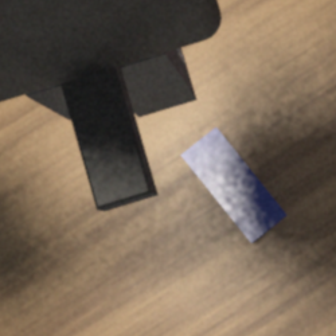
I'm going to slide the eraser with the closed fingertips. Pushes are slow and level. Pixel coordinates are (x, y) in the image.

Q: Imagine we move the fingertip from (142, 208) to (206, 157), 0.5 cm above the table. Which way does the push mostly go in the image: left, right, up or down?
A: right

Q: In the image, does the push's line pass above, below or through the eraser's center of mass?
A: Above it

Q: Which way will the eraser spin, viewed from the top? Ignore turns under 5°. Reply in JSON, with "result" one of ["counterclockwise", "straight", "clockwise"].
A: {"result": "clockwise"}
